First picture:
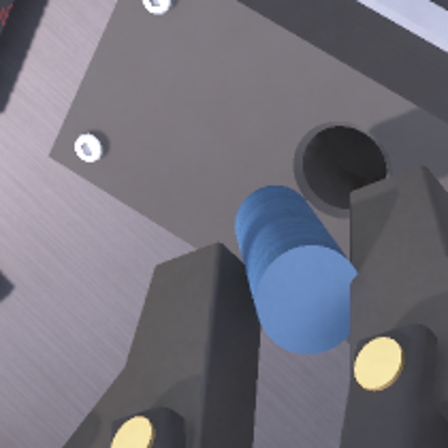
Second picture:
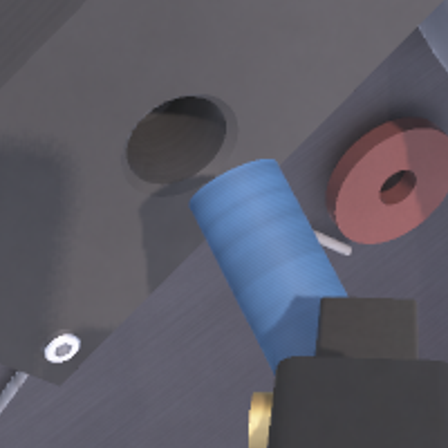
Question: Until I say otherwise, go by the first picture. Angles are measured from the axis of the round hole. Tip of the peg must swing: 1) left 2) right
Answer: 2
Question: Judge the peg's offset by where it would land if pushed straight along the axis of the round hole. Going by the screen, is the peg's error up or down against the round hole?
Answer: The error is down on the screen.
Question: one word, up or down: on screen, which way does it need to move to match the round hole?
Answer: up
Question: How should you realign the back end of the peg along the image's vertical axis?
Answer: Tilt it down
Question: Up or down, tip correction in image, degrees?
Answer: Up 14°
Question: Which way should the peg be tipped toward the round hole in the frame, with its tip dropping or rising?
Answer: rising
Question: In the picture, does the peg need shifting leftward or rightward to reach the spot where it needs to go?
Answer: It needs shifting rightward.
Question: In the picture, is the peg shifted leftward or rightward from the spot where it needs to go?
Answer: It's shifted leftward.
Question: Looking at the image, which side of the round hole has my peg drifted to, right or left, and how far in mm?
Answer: Left, 5.0 mm
